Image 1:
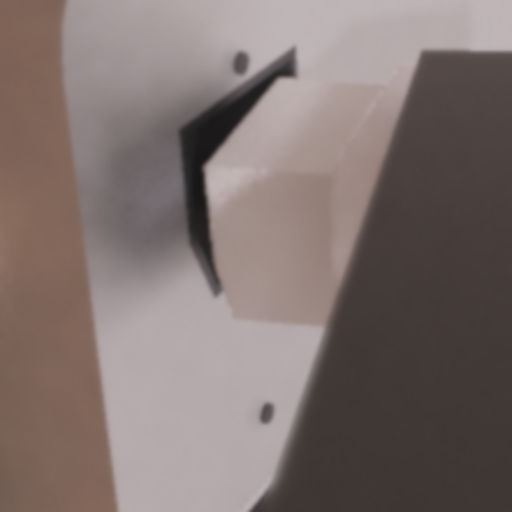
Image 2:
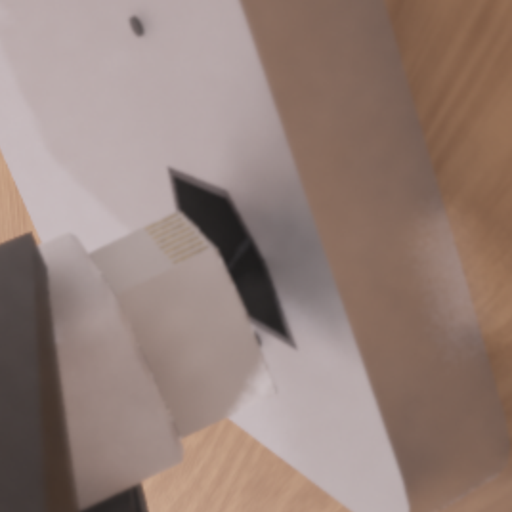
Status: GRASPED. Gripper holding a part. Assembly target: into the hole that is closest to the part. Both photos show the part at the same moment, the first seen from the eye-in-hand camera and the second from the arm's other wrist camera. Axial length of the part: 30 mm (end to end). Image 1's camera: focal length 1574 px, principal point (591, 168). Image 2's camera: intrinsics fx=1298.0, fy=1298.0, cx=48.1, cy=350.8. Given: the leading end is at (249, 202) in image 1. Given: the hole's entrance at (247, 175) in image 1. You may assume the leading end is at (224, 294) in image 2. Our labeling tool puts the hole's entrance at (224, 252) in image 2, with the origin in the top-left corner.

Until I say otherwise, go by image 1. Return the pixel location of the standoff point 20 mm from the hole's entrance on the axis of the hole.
(468, 214)
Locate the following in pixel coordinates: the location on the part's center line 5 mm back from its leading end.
(310, 207)
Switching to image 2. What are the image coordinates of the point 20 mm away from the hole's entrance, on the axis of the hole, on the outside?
(50, 347)
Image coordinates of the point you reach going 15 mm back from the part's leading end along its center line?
(81, 361)
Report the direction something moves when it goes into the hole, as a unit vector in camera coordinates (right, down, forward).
[0.86, -0.48, 0.16]
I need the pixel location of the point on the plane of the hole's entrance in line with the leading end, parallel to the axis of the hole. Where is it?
(256, 276)
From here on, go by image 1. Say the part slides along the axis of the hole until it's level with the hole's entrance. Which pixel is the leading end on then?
(209, 195)
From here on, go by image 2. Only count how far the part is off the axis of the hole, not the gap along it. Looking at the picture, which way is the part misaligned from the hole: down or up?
Down
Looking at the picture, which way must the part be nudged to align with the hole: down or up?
Up
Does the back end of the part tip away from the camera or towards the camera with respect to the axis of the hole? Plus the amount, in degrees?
away, 9 deg
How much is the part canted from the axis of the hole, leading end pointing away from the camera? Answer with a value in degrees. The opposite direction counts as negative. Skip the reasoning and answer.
-9
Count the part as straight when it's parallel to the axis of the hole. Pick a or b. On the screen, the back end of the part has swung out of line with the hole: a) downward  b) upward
b
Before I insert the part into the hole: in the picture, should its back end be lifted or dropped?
Dropped
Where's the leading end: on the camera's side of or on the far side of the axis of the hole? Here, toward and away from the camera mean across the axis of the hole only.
camera's side
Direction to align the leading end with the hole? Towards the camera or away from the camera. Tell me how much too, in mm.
away, 5.1 mm
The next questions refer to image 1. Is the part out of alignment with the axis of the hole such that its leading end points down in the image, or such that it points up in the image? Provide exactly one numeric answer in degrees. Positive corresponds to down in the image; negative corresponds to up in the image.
+6
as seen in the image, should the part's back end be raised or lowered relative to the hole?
it should be lowered.
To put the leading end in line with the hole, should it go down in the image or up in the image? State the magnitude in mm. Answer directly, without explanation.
up, 2.1 mm
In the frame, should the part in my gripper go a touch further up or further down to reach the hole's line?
up
